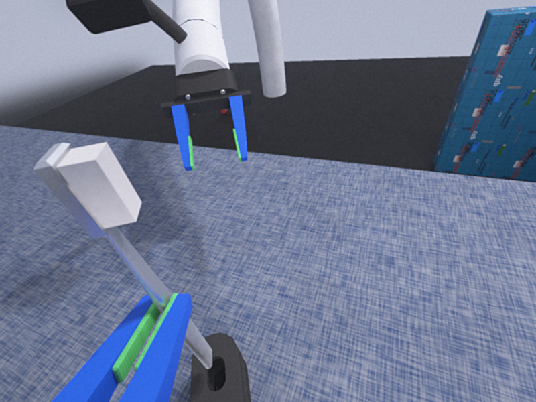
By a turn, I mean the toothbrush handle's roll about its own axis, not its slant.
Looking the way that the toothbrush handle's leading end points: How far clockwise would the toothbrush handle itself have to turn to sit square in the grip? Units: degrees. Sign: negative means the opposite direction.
11
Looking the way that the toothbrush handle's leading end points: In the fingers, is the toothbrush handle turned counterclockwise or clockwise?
counterclockwise
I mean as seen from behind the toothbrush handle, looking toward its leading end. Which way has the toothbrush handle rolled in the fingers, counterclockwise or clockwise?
counterclockwise
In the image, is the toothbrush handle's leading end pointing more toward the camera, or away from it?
away
